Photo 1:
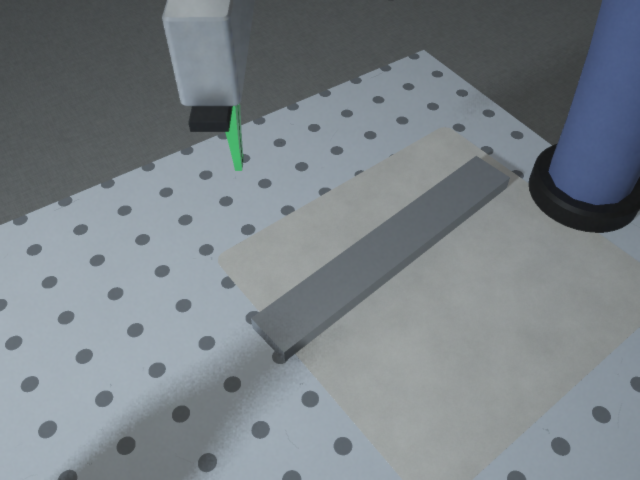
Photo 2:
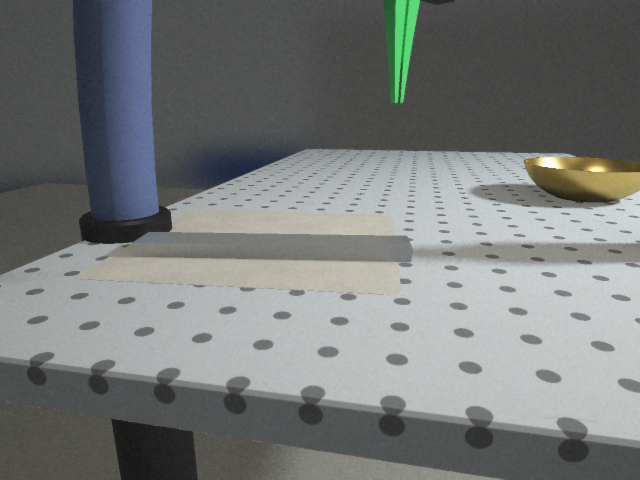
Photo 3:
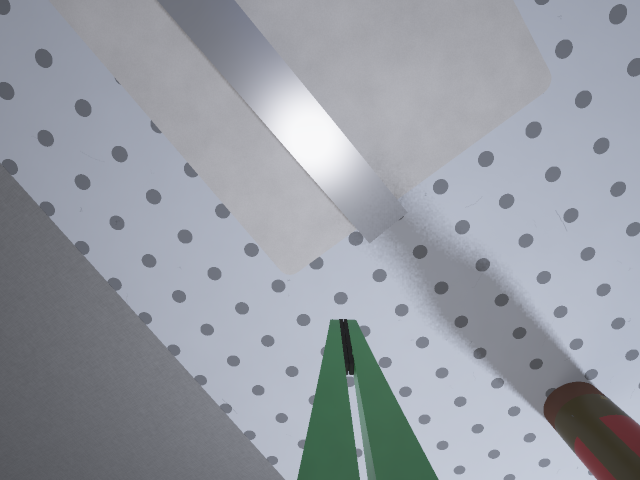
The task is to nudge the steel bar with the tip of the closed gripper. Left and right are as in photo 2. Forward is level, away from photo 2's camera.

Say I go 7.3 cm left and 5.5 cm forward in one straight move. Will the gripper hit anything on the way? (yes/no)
no
